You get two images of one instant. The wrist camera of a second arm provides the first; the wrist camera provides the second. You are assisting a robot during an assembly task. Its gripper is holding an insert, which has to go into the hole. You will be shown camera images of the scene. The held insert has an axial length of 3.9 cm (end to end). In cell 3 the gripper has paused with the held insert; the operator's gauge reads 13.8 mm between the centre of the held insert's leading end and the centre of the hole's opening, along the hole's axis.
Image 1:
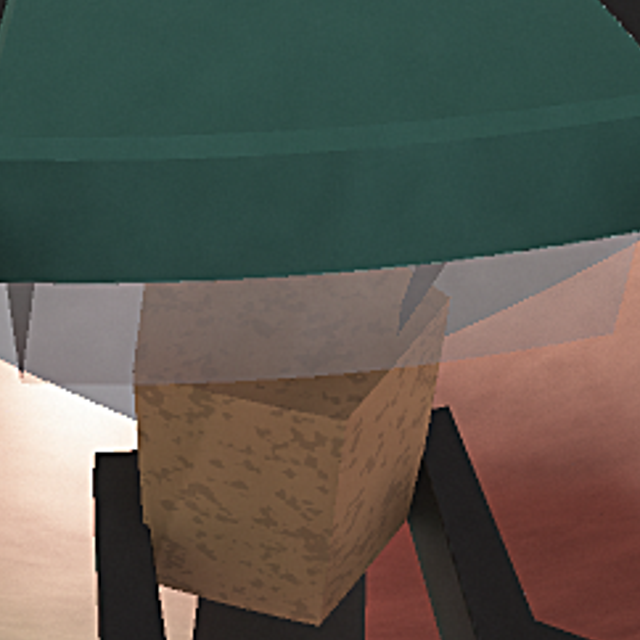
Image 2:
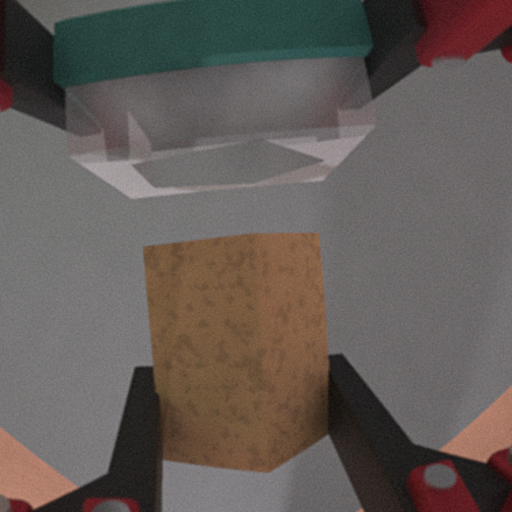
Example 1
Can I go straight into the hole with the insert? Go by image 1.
Not yet. Roll the insert 5 degrees clockwise, as seen from its tail end. Then push it straight in.
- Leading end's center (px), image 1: [280, 304]
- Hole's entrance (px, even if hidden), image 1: [293, 208]
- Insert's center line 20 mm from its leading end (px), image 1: [275, 427]
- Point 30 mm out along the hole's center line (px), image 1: [283, 414]
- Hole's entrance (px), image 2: [225, 169]
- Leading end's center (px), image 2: [228, 241]
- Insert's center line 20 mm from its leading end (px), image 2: [237, 345]
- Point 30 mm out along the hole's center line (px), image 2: [239, 326]
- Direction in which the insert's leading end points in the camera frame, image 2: [-0.08, -0.99, 0.06]
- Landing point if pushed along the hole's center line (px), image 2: [221, 170]
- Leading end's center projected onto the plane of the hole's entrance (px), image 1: [284, 200]
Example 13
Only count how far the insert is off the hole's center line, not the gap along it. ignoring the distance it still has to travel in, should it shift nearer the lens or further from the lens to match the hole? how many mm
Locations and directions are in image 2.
nearer the lens, 1.3 mm
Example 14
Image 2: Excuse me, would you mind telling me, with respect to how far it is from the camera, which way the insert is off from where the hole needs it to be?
Too far from the camera
